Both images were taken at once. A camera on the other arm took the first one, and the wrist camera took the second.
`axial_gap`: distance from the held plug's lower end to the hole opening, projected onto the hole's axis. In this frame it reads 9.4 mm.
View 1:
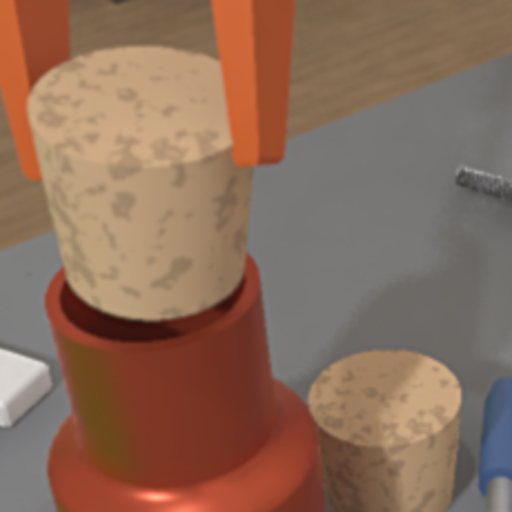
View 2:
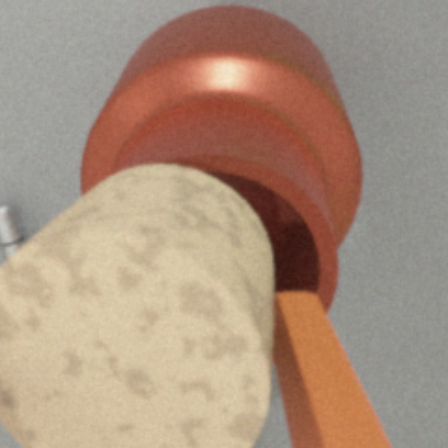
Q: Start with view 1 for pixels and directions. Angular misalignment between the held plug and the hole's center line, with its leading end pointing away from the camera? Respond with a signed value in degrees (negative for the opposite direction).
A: 5
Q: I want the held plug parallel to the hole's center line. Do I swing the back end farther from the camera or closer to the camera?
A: Farther
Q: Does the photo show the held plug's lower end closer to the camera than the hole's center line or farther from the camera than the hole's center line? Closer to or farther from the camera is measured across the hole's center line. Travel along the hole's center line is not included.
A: Closer
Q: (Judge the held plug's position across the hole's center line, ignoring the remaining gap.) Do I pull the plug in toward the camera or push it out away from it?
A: Push it out away from the camera, 7.6 mm.
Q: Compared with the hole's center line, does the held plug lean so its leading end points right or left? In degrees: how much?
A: 5° left
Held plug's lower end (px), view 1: [155, 262]
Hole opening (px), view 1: [153, 286]
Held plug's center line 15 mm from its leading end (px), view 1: [149, 181]
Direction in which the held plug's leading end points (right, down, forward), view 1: [-0.07, 0.69, 0.72]
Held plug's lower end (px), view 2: [164, 263]
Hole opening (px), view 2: [206, 271]
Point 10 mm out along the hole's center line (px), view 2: [203, 304]
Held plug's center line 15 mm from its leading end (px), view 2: [138, 314]
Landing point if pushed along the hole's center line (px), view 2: [170, 234]
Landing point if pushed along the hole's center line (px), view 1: [164, 311]
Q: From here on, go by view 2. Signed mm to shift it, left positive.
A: -5.8 mm
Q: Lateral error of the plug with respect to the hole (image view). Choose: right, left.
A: Left
